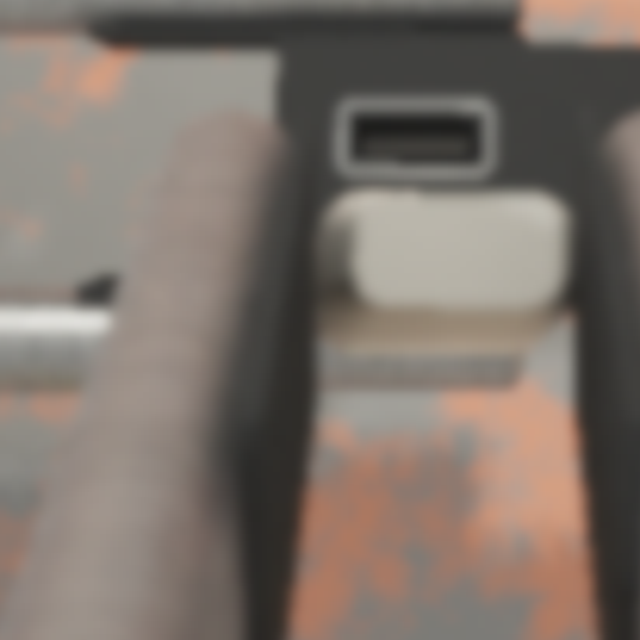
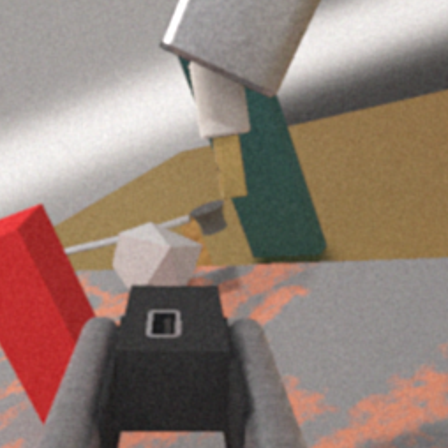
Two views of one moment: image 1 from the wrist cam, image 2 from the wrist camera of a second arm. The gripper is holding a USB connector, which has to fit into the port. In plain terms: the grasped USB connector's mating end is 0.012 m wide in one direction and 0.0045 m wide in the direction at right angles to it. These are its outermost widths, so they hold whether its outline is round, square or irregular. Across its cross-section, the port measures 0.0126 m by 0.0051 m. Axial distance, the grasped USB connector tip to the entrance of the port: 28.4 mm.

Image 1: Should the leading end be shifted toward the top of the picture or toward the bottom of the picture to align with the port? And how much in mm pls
Up, 13.7 mm
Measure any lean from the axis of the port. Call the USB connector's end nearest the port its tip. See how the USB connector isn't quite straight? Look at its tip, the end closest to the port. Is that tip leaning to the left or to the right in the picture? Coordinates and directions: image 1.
Left
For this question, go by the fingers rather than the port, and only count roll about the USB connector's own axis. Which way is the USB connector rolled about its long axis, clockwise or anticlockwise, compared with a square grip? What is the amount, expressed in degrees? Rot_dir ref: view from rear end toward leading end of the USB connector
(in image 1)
Anticlockwise, 1°
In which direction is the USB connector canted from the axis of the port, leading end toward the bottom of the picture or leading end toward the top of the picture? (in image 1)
Down
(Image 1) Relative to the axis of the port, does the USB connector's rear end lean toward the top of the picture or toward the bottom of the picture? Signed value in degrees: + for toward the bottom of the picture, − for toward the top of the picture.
-10
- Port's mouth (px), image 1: [416, 138]
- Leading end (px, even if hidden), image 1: [414, 310]
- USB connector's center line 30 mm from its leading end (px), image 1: [455, 254]
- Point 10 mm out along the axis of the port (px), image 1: [417, 136]
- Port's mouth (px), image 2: [163, 323]
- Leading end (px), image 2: [233, 193]
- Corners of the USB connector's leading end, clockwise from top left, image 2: [220, 192], [241, 189], [247, 195], [224, 199]
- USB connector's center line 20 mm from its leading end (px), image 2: [218, 93]
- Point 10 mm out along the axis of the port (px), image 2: [164, 278]
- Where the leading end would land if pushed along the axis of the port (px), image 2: [227, 324]
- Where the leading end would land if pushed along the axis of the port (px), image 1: [410, 290]
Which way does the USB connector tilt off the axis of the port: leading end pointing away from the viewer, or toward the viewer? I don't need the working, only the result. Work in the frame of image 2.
Toward
